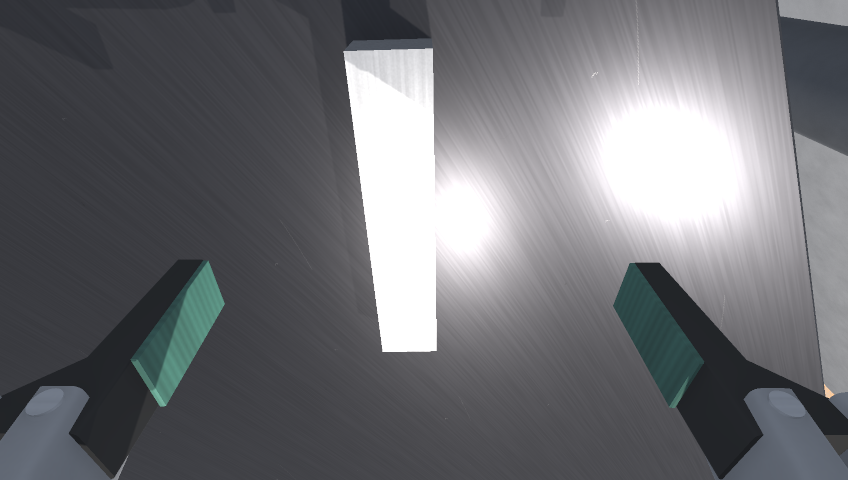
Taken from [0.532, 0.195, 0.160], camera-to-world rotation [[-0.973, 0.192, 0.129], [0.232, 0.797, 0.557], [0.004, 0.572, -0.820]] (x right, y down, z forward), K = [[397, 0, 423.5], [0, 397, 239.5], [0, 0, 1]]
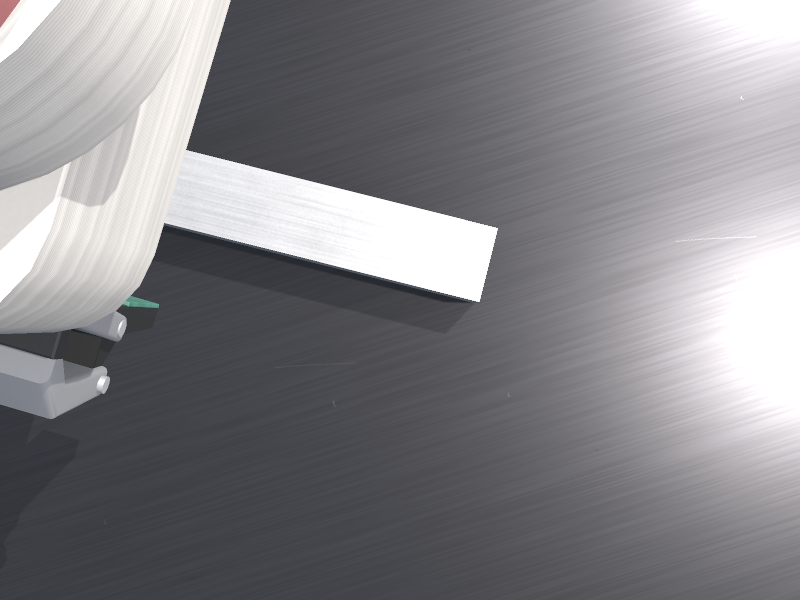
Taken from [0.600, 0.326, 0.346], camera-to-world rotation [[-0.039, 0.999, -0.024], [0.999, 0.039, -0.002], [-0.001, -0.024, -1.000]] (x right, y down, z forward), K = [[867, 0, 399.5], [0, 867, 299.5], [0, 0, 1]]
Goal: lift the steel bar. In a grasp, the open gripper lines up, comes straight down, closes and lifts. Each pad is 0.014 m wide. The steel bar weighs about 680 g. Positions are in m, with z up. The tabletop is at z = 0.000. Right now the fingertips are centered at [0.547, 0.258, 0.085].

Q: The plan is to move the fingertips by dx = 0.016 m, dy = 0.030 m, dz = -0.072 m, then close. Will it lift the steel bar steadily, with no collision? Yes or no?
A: Yes

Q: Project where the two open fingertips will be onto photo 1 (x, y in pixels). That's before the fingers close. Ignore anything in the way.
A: [289, 232] and [514, 234]
